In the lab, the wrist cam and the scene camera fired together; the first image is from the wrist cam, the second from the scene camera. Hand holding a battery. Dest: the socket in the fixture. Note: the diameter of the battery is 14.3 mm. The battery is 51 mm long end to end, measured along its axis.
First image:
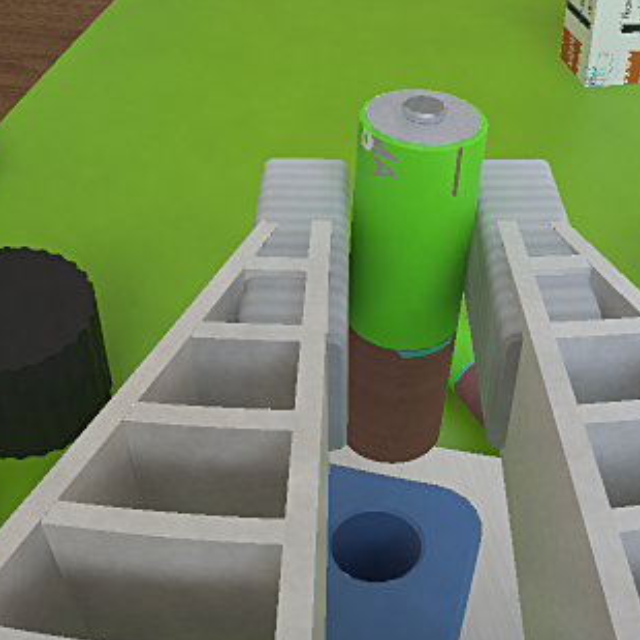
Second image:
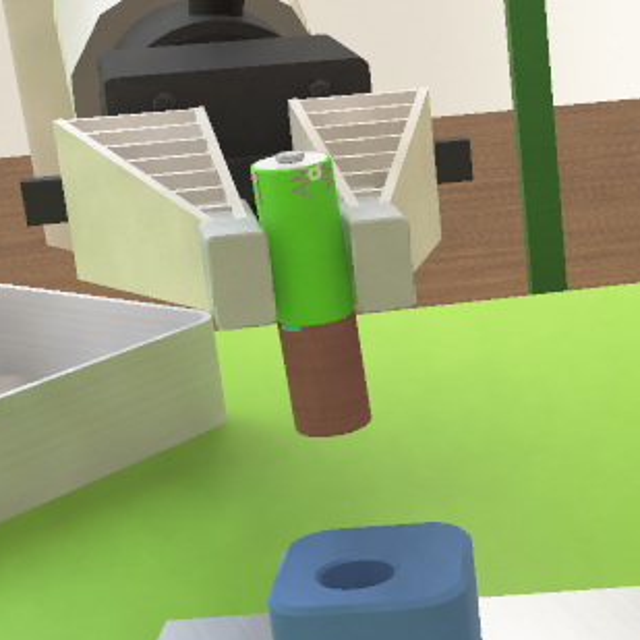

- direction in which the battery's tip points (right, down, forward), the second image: [0.08, 0.92, 0.39]
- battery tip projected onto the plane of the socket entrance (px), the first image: [380, 544]
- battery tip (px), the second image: [333, 424]
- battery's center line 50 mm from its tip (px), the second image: [290, 160]
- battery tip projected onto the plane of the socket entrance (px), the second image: [353, 572]
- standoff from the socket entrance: 30.4 mm
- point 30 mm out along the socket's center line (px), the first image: [383, 427]
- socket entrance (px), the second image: [356, 572]
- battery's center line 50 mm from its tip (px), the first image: [423, 115]
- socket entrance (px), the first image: [375, 543]
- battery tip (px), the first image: [389, 427]
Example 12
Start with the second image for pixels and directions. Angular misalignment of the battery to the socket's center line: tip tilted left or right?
right
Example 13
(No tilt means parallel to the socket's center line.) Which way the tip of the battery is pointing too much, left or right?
It points too much to the right.
